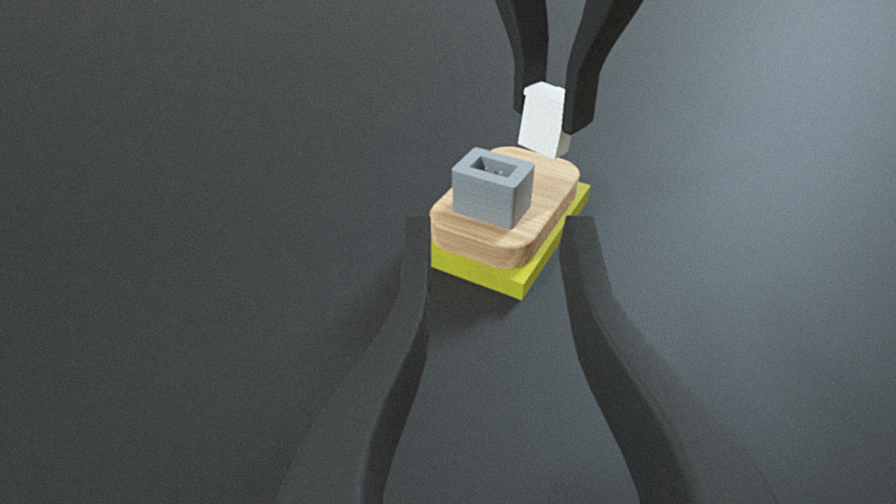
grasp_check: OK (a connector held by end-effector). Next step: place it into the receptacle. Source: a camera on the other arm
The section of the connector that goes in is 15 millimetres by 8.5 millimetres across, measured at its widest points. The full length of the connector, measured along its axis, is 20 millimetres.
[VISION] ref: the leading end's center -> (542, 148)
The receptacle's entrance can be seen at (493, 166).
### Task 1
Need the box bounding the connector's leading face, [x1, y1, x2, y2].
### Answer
[518, 136, 567, 160]

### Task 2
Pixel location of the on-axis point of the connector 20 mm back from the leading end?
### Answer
(553, 93)

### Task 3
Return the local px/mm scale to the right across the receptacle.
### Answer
2.7

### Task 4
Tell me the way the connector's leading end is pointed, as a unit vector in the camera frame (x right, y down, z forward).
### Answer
[-0.07, 0.78, 0.62]

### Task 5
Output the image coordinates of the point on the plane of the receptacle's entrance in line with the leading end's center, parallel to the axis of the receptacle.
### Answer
(539, 177)

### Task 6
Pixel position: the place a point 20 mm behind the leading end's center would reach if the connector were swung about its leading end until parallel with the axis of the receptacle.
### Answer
(548, 93)

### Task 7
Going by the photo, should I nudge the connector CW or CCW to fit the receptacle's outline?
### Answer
Nudge it 13° CCW.

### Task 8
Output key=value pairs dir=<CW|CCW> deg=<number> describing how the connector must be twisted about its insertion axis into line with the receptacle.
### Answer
dir=CCW deg=13

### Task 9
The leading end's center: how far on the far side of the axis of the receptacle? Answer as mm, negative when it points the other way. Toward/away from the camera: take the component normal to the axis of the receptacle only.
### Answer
-5.3

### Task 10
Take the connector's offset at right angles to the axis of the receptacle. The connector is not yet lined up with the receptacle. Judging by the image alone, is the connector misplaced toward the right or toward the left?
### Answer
Toward the right

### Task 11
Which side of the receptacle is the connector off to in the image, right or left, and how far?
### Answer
Right, 16.9 mm

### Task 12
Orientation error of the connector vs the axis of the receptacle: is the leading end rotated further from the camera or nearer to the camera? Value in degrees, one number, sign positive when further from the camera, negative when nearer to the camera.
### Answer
-2

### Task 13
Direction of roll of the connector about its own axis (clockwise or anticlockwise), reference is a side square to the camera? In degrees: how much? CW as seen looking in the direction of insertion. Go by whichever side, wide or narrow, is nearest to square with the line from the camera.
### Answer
Clockwise, 29°
